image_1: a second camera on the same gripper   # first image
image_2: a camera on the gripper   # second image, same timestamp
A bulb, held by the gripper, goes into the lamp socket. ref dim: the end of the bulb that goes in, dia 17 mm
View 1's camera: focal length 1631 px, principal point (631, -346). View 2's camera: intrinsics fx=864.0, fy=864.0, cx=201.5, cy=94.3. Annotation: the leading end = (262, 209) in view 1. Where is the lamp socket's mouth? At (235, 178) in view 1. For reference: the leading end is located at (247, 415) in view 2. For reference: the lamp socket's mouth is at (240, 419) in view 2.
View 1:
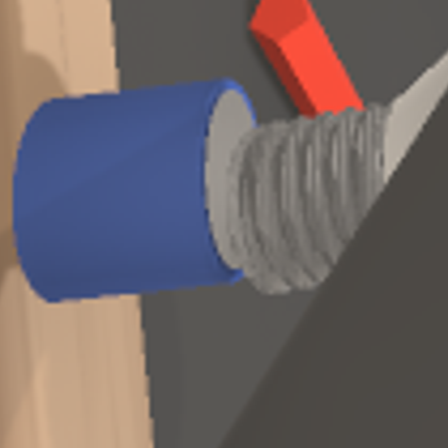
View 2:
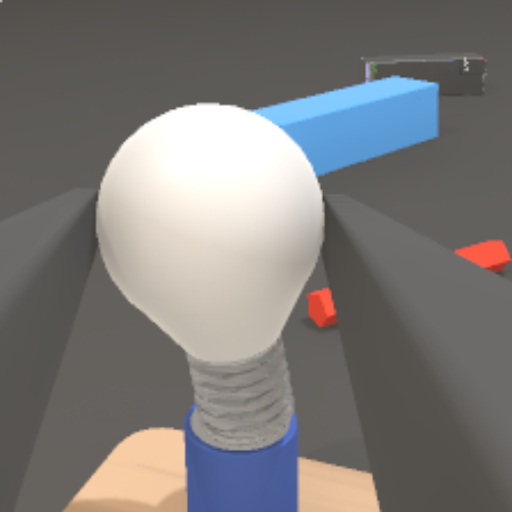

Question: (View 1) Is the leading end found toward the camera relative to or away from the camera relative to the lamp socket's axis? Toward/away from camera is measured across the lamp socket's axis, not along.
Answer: toward
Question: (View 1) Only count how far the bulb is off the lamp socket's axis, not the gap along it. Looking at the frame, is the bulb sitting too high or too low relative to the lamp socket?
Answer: Too low
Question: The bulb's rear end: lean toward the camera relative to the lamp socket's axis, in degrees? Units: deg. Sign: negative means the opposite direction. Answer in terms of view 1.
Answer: +9
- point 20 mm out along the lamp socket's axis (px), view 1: (423, 156)
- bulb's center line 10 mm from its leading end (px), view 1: (352, 193)
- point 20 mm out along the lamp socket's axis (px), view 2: (237, 317)
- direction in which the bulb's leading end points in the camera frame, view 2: [0.17, 0.94, 0.30]
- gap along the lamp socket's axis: 3.7 mm
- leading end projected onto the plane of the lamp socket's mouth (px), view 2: (247, 433)
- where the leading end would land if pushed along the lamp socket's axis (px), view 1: (227, 213)
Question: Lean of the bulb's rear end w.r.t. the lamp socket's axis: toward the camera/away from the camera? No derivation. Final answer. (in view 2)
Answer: toward
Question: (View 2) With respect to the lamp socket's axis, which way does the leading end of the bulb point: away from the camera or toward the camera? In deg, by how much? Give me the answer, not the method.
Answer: away, 5°
